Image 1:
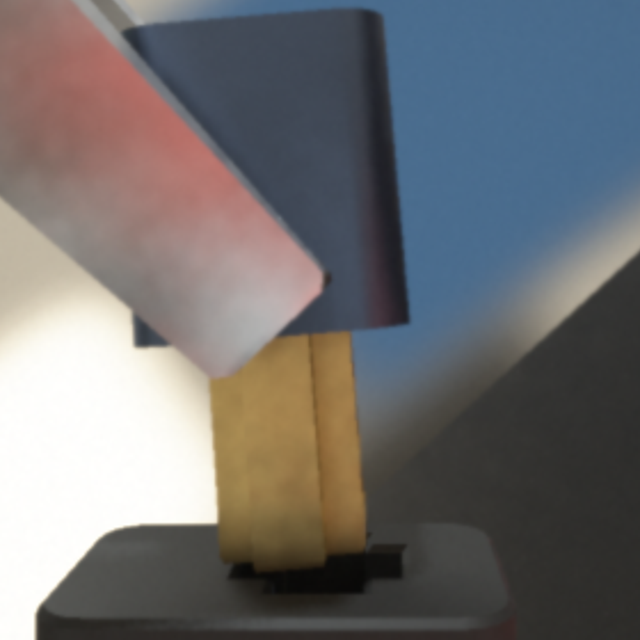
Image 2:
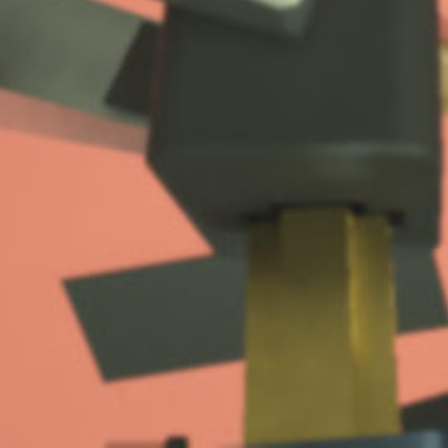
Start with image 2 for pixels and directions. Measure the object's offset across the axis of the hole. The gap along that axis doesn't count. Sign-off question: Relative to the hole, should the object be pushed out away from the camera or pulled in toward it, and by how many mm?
Out away from the camera, 2.4 mm
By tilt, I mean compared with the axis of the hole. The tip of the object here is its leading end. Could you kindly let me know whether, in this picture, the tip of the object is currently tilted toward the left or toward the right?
The tip is tilted toward the left.
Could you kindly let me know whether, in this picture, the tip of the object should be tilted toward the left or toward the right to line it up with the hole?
The tip should be tilted toward the right.
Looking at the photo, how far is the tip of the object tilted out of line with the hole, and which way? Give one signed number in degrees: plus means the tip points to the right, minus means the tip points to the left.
-3°
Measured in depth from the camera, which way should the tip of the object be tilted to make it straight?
Toward the camera
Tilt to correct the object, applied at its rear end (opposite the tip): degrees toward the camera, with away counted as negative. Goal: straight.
-5°
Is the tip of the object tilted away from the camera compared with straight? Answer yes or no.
yes
